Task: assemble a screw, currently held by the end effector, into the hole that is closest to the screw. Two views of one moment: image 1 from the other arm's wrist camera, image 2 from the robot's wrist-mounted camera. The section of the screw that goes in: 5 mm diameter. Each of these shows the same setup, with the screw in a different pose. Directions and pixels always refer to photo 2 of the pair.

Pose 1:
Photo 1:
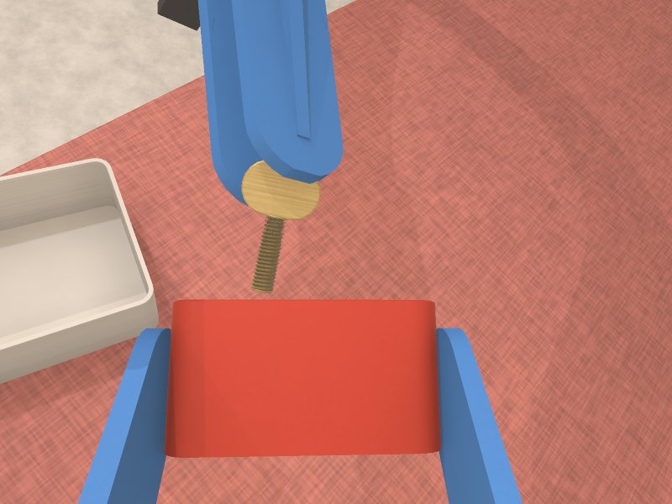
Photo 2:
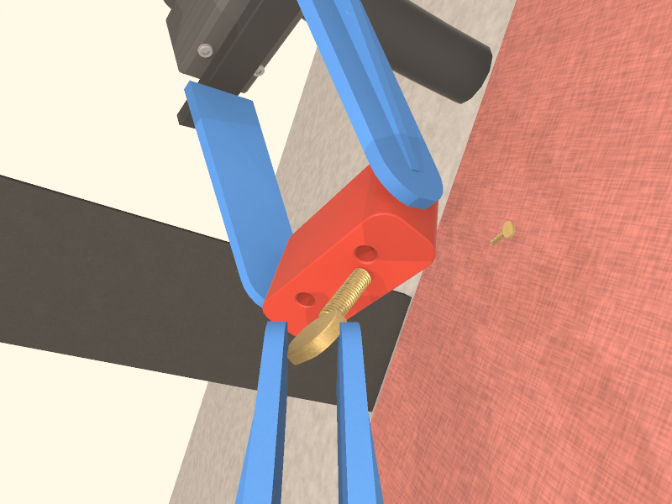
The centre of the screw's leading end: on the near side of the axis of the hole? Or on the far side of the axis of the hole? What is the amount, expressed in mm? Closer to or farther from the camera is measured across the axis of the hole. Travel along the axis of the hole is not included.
far side, 4.3 mm
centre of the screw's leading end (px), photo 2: [362, 275]
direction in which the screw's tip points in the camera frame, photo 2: [0.50, -0.56, 0.66]

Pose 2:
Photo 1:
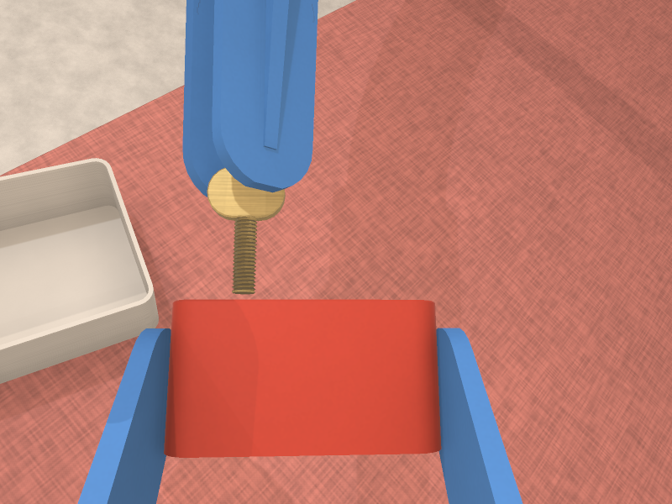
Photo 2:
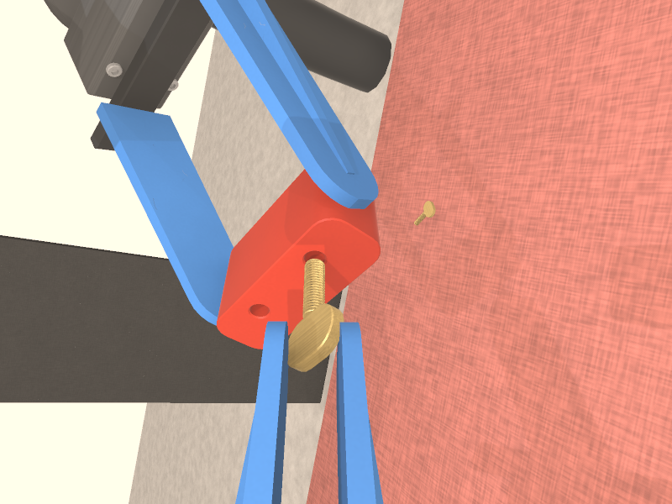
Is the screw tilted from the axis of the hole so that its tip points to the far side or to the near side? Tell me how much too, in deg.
0.0°
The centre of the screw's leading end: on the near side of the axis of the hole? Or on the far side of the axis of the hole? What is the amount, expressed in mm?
0.0 mm
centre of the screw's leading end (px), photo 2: [314, 265]
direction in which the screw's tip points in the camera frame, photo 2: [-0.02, -0.68, 0.73]

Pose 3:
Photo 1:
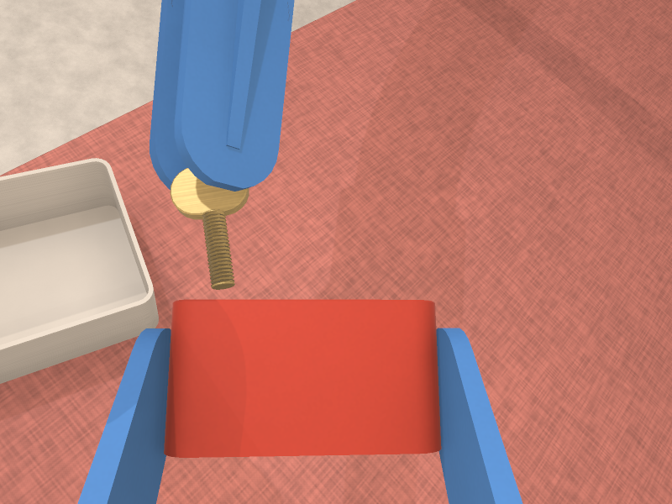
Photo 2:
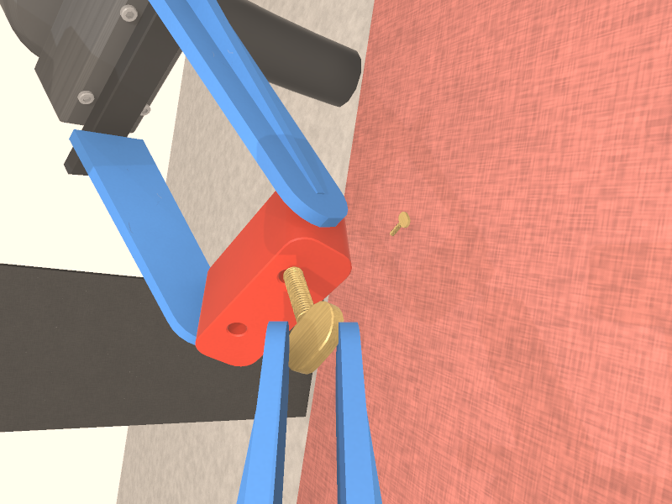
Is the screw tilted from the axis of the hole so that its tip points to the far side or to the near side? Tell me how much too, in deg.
far side, 5.3°
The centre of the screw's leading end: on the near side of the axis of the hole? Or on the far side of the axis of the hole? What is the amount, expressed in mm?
near side, 4.2 mm
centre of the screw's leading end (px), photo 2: [292, 274]
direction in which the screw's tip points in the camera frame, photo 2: [-0.26, -0.58, 0.77]

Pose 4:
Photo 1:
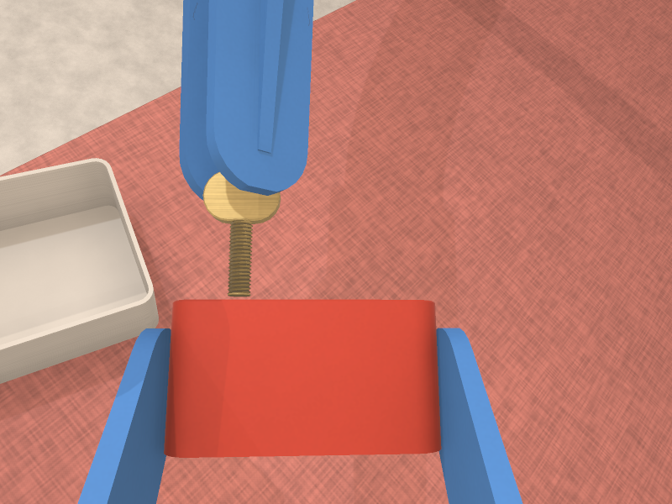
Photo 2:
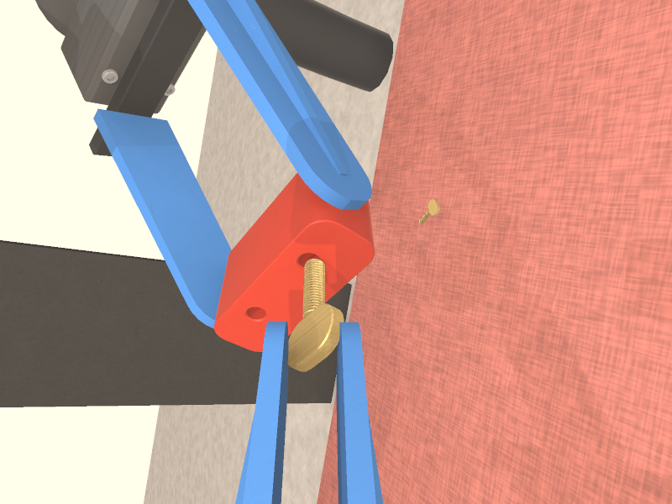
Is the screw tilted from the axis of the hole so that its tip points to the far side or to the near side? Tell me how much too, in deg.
0.0°
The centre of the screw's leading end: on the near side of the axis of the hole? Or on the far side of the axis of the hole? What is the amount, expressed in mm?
near side, 0.3 mm
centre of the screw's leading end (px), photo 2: [314, 265]
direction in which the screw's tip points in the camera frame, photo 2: [-0.02, -0.68, 0.73]

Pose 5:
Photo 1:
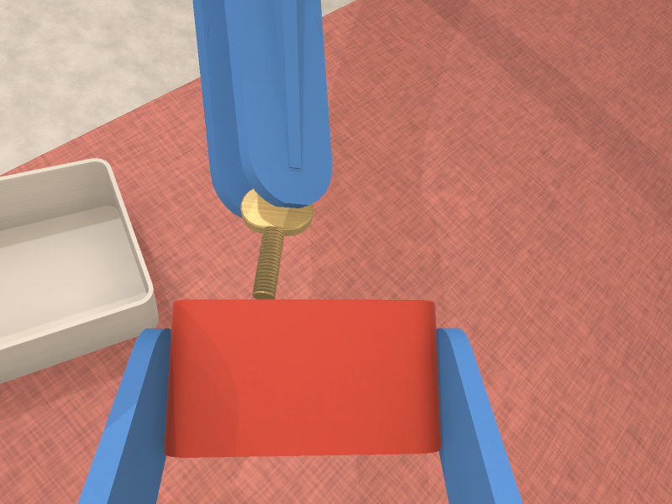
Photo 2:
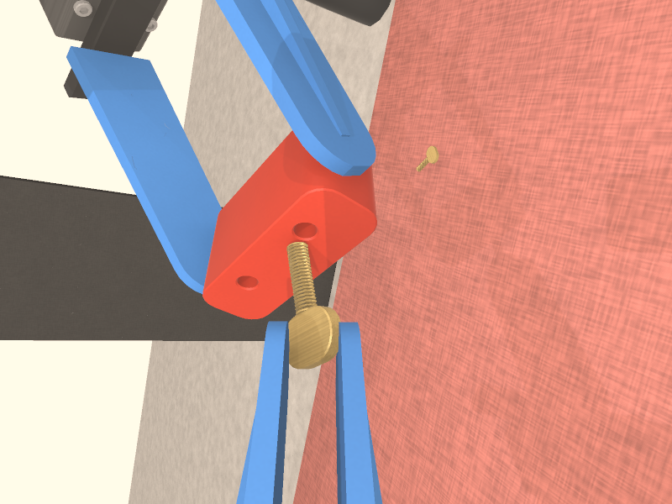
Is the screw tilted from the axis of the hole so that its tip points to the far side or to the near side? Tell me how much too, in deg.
near side, 14.3°
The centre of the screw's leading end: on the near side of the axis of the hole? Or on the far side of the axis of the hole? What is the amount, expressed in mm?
far side, 3.8 mm
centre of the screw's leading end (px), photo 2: [297, 246]
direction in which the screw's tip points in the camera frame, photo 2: [-0.17, -0.89, 0.42]

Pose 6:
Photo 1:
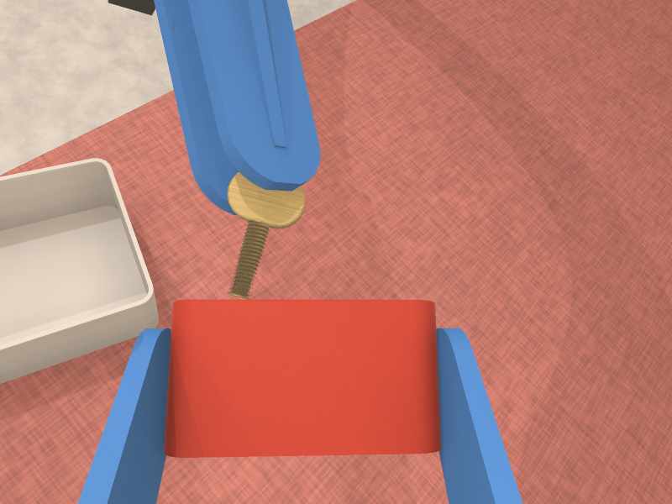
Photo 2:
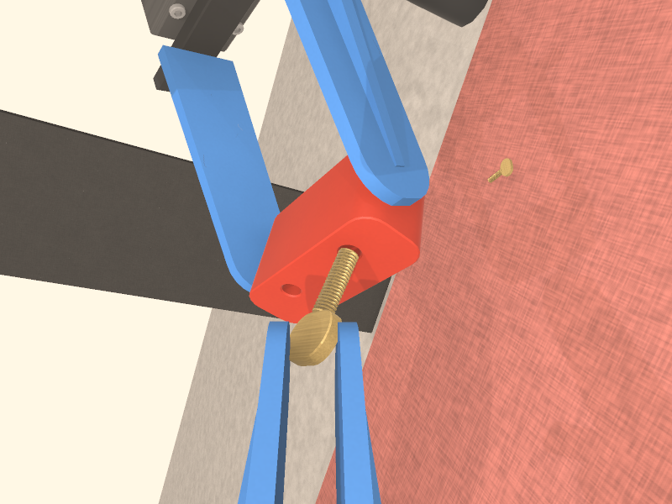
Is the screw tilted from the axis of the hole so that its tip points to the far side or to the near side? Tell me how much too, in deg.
near side, 10.6°
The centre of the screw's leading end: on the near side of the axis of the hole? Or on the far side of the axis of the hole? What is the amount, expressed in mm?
near side, 1.2 mm
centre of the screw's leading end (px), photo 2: [348, 253]
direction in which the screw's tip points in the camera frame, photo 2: [0.37, -0.81, 0.45]
